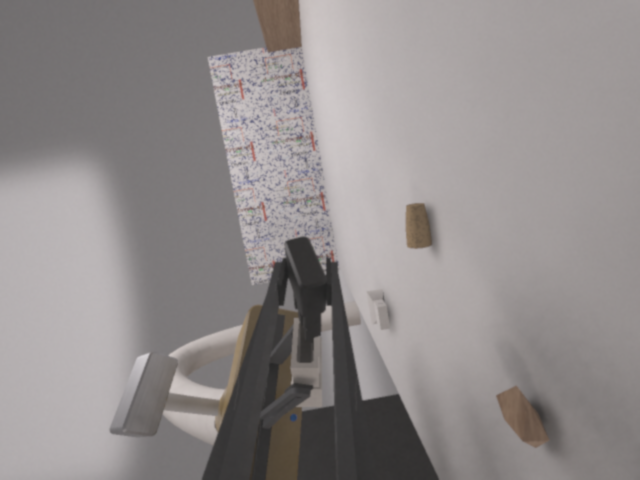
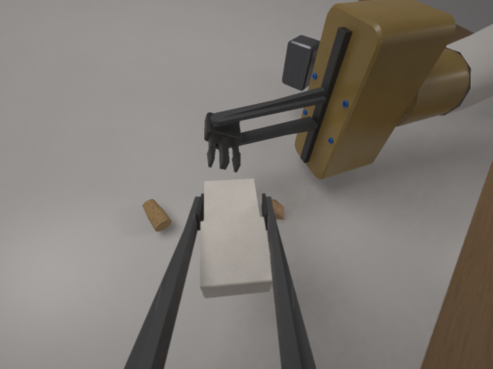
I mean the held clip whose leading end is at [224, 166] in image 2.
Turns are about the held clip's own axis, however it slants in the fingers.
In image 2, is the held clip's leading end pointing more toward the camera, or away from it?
toward
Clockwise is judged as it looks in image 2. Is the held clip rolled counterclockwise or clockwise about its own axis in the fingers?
clockwise
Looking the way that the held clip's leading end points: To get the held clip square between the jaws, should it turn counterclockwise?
no
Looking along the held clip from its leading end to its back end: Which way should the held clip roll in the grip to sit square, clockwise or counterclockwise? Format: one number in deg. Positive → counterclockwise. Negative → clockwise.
19.8
